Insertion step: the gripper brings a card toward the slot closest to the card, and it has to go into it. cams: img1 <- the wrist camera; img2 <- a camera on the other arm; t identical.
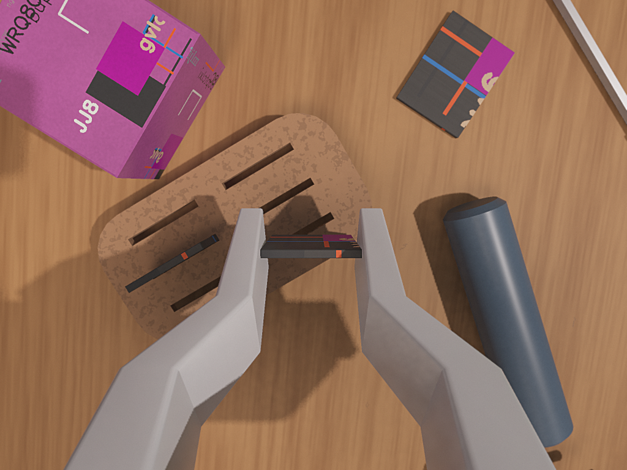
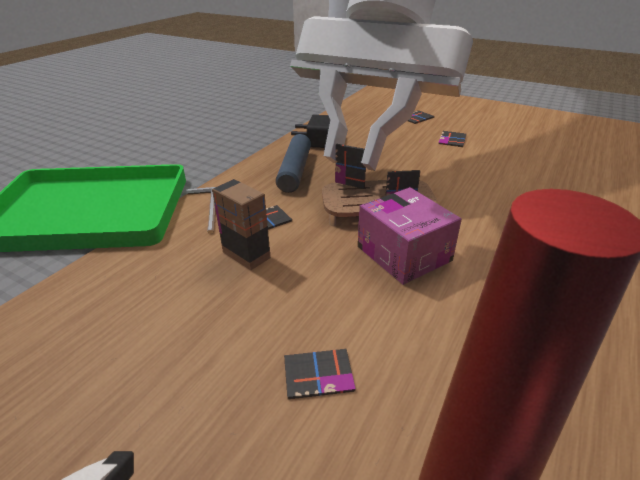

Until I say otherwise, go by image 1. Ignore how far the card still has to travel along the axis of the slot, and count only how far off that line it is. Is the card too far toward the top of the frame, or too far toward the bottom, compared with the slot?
Too far toward the bottom

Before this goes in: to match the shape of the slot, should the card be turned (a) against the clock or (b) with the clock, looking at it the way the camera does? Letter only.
a

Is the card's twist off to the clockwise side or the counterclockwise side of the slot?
clockwise

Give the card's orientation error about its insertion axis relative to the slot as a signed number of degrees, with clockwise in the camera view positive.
30°

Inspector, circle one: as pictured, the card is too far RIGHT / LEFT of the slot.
Right
